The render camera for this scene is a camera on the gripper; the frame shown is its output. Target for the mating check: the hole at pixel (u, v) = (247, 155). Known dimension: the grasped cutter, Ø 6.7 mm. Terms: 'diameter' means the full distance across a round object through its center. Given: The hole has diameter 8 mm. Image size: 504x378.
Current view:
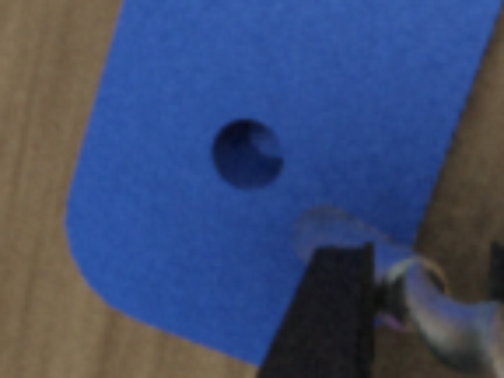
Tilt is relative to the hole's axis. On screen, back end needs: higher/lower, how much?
Lower, 4°
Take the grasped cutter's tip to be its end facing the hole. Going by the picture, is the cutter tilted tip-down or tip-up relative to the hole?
tip-down
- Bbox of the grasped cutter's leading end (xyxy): [295, 209, 344, 259]
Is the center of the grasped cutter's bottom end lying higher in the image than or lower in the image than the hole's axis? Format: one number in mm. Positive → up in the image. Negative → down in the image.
-7
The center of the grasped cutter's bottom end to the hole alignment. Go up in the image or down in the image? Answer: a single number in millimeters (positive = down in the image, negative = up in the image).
-7
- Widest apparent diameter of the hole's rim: 75 px
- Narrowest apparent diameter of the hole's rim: 69 px
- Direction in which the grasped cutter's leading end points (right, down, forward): [-0.38, -0.20, 0.90]
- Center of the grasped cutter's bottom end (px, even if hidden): (319, 234)
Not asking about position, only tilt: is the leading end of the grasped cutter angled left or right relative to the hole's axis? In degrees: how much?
Left, 28°
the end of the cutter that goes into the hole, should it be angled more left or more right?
right
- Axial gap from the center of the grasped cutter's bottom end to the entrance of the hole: 6 mm
